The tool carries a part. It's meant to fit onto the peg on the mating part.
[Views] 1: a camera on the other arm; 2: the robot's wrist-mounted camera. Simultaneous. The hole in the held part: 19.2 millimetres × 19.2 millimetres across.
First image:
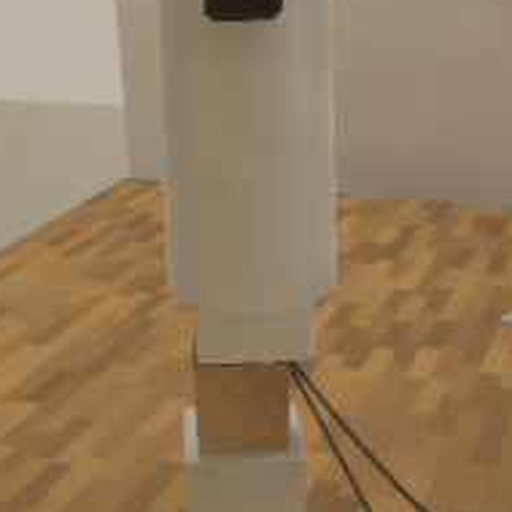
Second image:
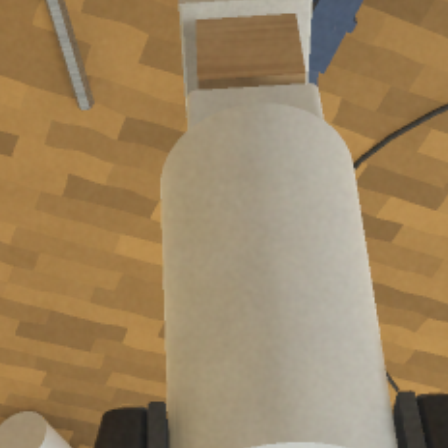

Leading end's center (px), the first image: [254, 339]
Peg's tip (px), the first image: [238, 345]
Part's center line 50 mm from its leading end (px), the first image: [246, 83]
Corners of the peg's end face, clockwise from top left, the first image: [192, 329], [281, 325], [288, 362], [193, 367]
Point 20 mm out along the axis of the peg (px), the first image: [235, 250]
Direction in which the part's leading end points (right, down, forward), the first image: [0.03, 0.89, 0.46]
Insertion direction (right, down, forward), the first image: [0.03, 0.89, 0.46]
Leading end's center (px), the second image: [252, 141]
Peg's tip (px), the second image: [251, 122]
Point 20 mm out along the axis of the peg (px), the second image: [258, 195]
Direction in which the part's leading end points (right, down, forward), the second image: [0.00, -0.78, 0.63]
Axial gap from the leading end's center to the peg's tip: 1.2 mm
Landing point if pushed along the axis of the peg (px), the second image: [252, 137]
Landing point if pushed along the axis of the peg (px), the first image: [254, 344]
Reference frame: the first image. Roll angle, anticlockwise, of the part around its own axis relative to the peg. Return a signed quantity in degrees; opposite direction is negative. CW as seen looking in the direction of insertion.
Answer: 0
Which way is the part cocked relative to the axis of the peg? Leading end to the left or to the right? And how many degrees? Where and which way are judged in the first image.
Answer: 0°
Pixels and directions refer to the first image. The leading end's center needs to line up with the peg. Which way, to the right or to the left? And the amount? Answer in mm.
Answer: Left, 3.1 mm
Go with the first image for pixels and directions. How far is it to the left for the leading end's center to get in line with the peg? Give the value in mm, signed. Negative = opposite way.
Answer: 3.1
